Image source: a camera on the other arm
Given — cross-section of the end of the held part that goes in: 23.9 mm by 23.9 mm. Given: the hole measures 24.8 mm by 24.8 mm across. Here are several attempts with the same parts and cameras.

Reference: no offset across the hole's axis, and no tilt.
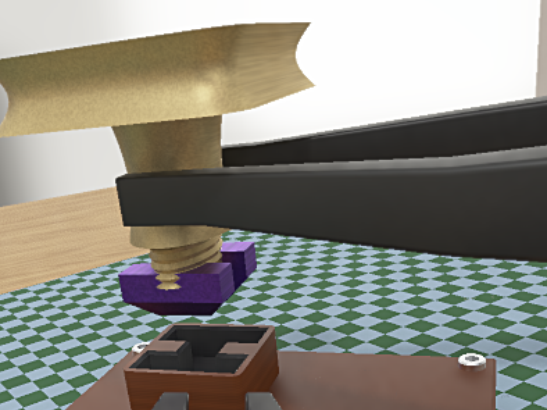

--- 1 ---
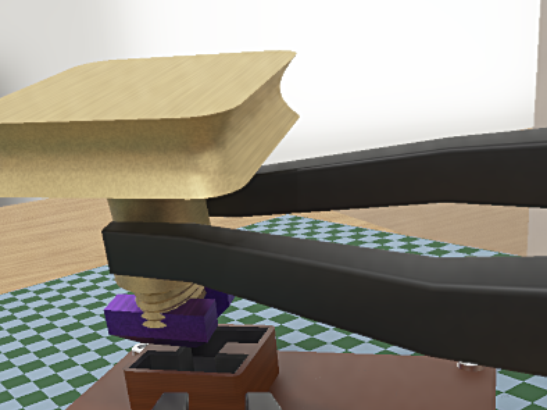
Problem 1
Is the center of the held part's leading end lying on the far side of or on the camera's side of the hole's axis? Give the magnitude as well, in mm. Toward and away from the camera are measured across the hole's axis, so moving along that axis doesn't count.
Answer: 1.9 mm to the far side
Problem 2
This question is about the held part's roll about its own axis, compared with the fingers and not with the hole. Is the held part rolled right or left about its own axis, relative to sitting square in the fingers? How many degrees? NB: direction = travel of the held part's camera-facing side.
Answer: 0°
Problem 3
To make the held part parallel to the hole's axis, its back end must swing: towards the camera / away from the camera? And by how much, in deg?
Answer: 9° away
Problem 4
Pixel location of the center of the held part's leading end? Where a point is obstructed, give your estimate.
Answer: (178, 330)
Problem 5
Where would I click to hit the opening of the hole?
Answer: (201, 346)

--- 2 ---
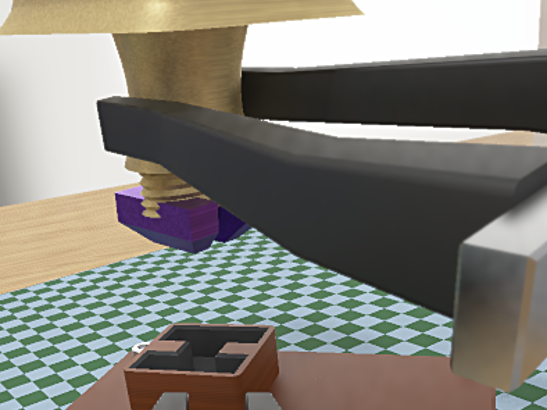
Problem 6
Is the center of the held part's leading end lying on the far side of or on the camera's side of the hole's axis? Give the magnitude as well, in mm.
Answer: 0.9 mm to the camera's side
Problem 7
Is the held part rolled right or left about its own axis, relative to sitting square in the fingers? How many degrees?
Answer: 0°
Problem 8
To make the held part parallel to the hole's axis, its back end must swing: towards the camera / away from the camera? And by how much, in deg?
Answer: 4° away
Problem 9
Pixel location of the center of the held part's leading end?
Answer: (195, 240)
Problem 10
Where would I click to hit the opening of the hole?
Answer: (201, 346)

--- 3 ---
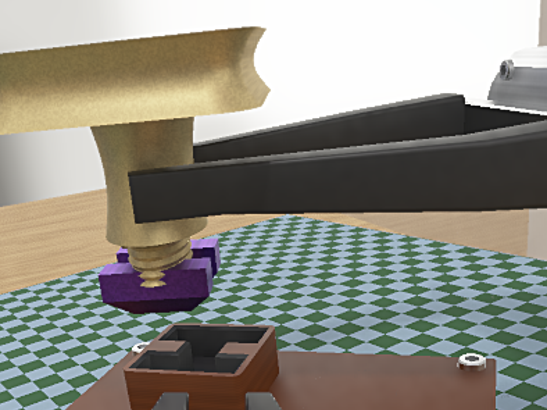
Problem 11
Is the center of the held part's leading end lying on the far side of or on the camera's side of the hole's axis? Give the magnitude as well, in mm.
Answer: 3.2 mm to the far side
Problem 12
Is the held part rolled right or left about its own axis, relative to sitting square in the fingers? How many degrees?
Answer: 14° left
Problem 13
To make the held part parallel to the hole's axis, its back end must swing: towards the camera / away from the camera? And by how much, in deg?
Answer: 1° away
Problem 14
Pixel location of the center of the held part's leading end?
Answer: (167, 302)
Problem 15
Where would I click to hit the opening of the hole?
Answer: (201, 346)

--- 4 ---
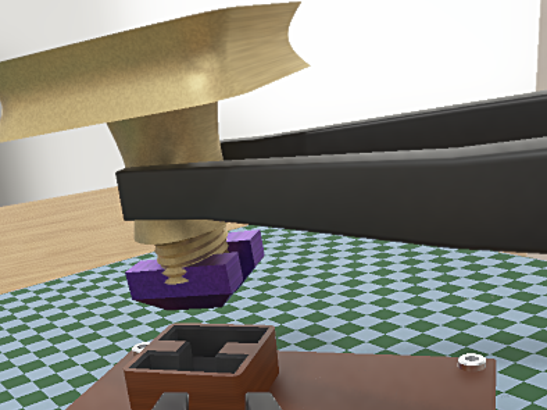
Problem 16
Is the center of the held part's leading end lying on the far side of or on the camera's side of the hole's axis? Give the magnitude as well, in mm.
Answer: 0.9 mm to the camera's side
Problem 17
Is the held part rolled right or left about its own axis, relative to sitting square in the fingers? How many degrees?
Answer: 0°
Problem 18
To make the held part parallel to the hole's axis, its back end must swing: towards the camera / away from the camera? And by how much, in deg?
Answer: 0°
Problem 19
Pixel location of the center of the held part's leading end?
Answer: (205, 297)
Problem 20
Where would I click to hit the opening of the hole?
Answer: (201, 346)

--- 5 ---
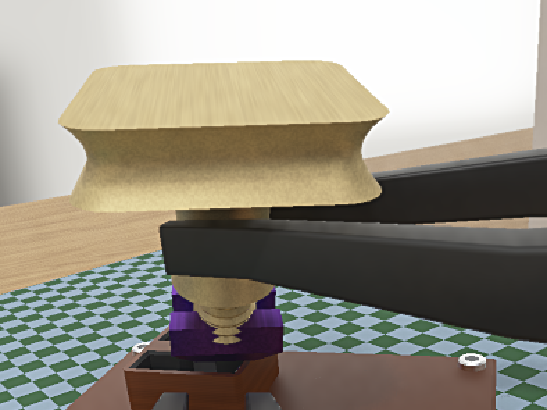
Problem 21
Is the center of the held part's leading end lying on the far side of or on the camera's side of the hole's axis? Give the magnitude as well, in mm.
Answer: 5.5 mm to the camera's side
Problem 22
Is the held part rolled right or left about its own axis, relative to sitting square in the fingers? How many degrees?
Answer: 26° right
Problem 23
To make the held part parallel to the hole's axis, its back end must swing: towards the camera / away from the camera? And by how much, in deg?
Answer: 9° away
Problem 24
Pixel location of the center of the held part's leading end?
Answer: (225, 345)
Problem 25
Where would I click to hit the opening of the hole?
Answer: (201, 346)

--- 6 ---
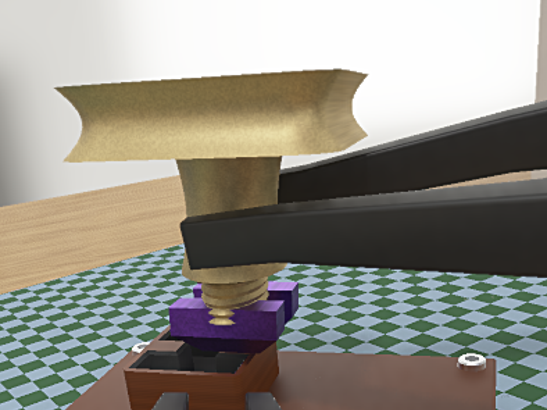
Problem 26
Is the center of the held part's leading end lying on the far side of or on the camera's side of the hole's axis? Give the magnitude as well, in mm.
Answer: 4.7 mm to the camera's side
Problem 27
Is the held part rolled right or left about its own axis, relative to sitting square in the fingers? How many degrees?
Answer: 0°
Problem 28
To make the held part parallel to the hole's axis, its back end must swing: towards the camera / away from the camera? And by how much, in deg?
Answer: 3° towards
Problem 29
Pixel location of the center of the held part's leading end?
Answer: (238, 342)
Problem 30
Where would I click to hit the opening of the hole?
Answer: (201, 346)
